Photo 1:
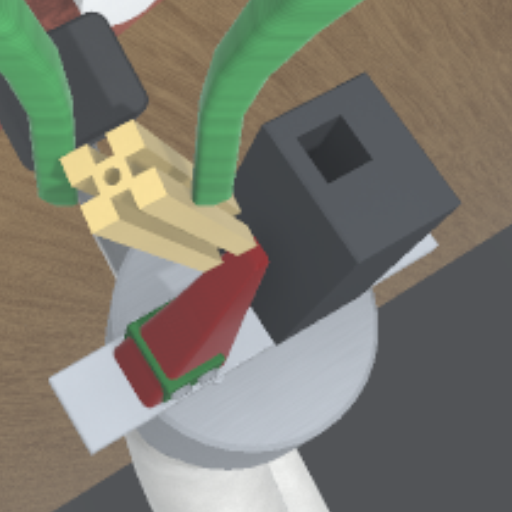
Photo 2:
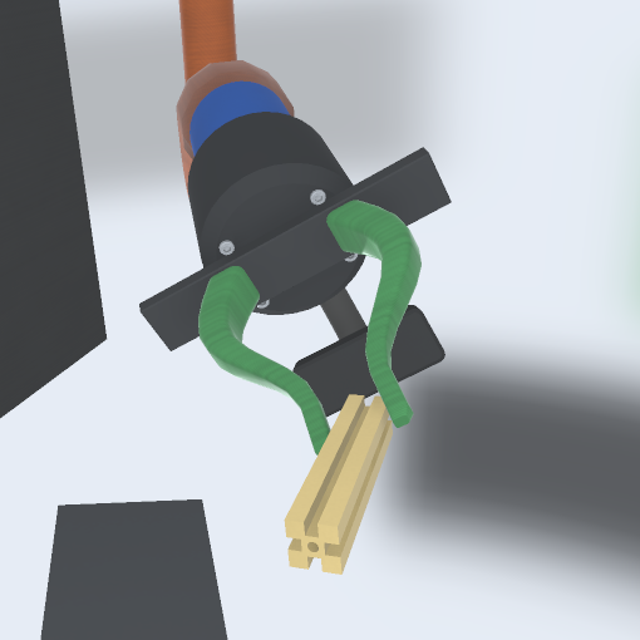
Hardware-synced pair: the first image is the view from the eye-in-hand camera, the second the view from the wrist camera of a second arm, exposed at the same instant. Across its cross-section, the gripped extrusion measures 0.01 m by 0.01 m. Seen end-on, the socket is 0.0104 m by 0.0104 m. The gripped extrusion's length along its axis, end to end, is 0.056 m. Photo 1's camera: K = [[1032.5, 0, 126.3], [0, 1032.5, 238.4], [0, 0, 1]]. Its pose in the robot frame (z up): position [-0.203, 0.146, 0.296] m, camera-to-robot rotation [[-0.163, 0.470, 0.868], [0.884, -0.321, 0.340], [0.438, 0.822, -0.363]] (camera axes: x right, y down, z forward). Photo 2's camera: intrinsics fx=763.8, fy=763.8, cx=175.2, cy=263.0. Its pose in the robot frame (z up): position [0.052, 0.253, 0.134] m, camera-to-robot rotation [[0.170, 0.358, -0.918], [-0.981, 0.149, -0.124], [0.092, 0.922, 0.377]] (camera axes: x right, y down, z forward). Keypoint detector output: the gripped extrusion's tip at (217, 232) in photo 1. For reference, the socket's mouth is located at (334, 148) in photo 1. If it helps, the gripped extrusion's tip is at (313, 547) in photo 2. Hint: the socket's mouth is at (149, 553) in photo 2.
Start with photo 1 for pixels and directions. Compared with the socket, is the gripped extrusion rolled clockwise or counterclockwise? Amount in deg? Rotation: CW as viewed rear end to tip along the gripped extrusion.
8.2° clockwise
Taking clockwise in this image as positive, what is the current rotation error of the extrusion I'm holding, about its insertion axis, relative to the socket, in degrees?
+8.2°
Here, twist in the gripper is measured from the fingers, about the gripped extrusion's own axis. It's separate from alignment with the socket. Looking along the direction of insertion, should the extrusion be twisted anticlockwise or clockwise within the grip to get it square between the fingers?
clockwise
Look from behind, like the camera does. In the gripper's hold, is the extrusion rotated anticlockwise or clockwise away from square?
It's rotated anticlockwise by 24.5 degrees.
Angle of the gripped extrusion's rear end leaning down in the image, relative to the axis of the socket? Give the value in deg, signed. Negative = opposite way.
13.7
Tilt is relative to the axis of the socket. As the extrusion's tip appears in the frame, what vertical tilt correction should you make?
Tip tilted down
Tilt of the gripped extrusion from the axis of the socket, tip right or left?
right
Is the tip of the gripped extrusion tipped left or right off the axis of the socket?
right
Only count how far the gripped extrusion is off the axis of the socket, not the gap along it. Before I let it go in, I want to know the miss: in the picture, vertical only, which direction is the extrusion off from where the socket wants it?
Down
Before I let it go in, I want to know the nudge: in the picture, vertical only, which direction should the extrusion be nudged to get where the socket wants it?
Up
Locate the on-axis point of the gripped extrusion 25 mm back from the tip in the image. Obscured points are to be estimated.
(180, 212)
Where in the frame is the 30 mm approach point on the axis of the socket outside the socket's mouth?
(394, 64)
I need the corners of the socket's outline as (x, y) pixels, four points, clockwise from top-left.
(296, 138), (340, 114), (373, 159), (328, 184)
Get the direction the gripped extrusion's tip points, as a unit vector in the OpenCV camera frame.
[0.30, 0.11, 0.95]
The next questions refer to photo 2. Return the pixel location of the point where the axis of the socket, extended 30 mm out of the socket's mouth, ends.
(144, 462)
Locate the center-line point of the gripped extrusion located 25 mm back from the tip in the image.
(343, 478)
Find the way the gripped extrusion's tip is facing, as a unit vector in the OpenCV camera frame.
[-0.41, 0.27, -0.87]
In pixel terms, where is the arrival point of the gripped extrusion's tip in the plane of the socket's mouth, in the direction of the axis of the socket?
(320, 567)
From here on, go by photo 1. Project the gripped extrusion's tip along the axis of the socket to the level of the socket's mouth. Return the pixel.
(210, 244)
